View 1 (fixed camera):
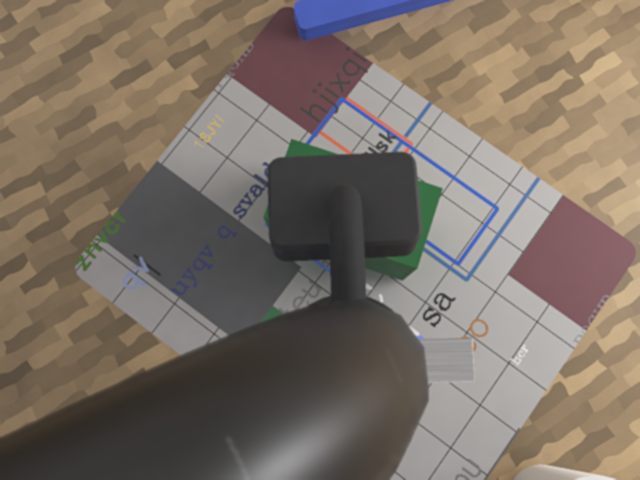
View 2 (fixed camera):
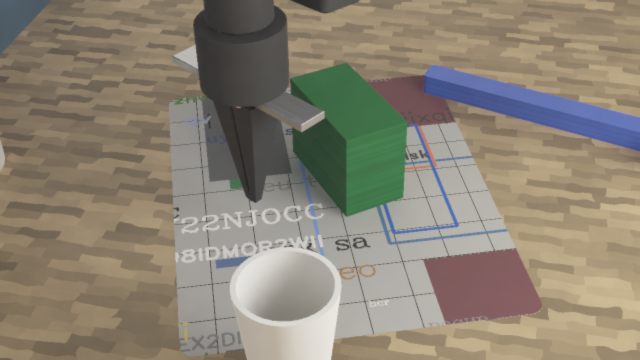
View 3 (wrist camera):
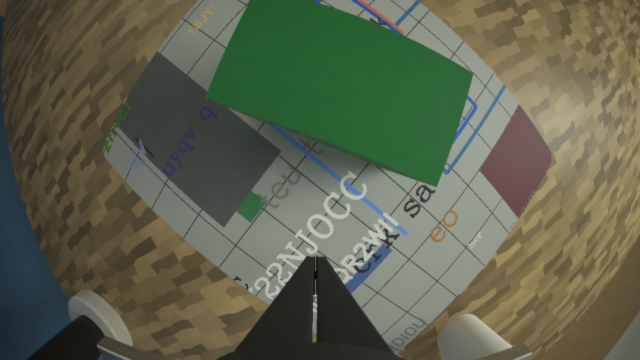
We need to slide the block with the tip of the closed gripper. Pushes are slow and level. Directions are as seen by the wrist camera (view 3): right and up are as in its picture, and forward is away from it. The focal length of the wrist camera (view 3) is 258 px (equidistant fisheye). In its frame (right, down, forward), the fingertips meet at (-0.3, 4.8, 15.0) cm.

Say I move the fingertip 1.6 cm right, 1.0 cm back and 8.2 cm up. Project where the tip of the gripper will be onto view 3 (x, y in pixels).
(343, 119)

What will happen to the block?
It slides, and turns counterclockwise by about 20° (seen from above).
